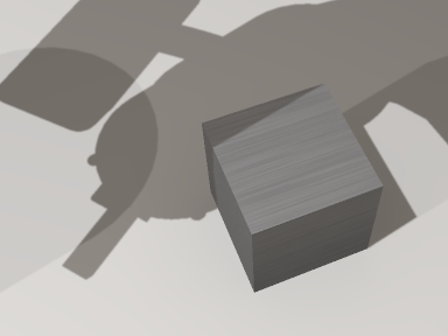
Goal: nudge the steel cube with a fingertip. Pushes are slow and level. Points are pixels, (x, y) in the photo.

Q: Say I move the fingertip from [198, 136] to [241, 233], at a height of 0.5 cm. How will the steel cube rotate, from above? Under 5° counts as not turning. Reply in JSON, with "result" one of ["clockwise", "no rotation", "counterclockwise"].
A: {"result": "counterclockwise"}
